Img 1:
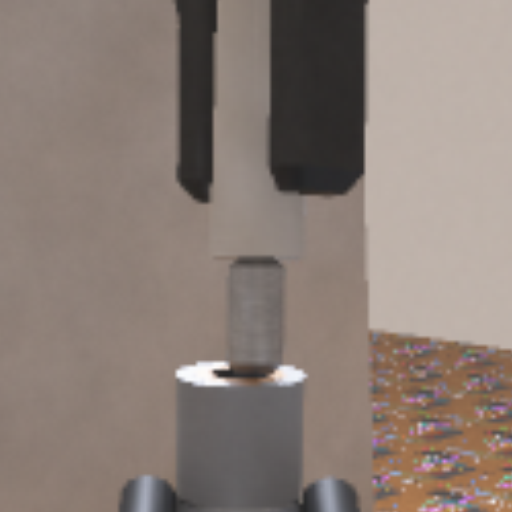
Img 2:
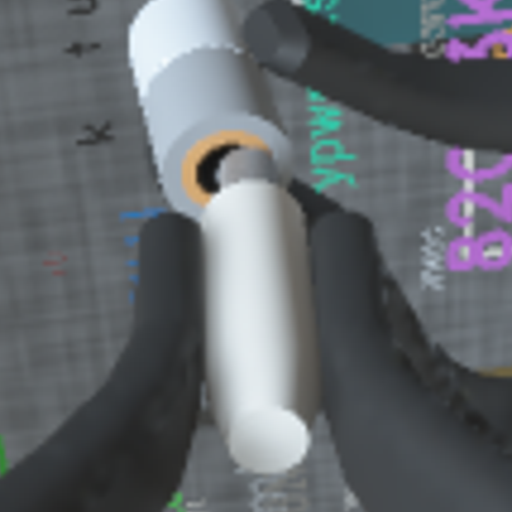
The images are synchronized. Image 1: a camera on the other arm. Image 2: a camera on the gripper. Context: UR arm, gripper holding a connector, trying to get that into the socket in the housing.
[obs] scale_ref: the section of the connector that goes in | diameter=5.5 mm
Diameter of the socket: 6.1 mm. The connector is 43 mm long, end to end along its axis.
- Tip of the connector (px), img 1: (254, 372)
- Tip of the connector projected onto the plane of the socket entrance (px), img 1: (254, 377)
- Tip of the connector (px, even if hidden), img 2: (248, 169)
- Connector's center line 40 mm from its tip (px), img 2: (266, 415)
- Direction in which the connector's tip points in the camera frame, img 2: [-0.02, -0.52, 0.85]
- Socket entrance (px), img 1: (240, 374)
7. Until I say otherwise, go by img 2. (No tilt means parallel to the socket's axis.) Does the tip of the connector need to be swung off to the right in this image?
No.
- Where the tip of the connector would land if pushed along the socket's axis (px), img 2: (247, 166)
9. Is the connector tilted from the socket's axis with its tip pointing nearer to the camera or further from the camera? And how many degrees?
Further, 9°
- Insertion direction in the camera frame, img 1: [-0.01, 0.95, 0.31]
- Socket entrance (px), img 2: (227, 170)
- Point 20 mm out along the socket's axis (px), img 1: (243, 169)
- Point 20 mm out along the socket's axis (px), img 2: (267, 304)
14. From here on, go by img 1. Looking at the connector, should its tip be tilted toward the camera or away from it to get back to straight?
away
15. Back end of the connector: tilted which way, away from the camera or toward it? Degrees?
Away from the camera, 11°
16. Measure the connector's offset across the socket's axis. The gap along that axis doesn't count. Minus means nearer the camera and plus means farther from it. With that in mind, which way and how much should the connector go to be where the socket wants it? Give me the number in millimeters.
+1.3 mm
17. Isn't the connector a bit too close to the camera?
Yes
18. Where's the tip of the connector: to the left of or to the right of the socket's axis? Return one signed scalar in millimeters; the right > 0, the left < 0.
1.3
